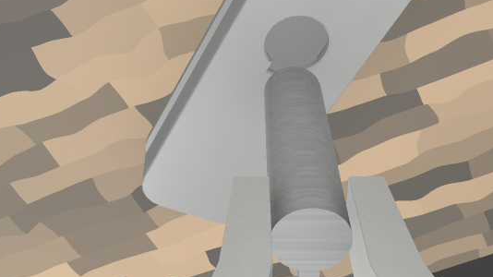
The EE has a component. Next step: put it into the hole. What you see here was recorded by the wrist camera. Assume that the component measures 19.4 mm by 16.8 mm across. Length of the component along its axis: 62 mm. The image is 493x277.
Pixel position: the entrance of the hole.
(297, 45)

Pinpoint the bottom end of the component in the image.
(292, 92)

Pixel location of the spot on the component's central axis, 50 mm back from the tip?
(306, 203)

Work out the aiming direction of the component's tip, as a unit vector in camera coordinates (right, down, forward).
[0.00, -0.45, 0.89]

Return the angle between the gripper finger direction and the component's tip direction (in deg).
0.0°

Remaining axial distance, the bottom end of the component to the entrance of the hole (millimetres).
10.0 mm

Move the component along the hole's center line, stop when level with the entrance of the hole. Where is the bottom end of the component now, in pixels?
(288, 72)

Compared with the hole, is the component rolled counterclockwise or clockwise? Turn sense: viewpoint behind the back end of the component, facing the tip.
counterclockwise

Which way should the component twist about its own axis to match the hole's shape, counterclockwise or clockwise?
clockwise

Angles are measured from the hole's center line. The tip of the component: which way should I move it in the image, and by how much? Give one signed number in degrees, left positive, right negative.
2.5°

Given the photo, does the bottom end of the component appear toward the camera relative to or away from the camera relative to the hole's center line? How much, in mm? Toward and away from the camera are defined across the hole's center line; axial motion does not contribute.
away, 9.1 mm

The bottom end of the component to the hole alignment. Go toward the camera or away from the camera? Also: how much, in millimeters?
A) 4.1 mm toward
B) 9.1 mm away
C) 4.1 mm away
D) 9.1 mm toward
D

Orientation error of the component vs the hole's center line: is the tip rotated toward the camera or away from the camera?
away

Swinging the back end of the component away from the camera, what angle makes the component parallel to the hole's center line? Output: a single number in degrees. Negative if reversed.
8.3
